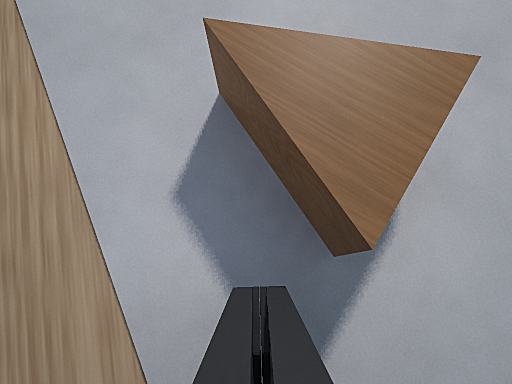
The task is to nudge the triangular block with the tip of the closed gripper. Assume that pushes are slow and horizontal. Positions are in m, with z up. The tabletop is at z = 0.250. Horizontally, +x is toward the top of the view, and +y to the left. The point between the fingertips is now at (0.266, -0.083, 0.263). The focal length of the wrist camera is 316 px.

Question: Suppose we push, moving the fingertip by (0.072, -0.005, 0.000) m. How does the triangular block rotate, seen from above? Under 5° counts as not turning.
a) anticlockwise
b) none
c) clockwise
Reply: c

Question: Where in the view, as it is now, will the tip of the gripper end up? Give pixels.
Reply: (270, 112)

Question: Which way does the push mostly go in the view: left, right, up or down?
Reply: up

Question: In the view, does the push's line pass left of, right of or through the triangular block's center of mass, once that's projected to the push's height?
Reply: Left of it

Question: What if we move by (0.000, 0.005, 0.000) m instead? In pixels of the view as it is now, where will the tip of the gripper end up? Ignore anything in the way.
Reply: (246, 302)

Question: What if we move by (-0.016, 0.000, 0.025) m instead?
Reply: (260, 377)

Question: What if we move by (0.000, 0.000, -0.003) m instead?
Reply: (259, 301)

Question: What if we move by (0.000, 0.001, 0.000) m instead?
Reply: (256, 302)

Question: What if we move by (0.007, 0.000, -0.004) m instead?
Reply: (259, 280)

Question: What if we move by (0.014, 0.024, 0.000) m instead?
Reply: (193, 261)

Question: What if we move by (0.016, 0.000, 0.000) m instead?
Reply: (259, 255)
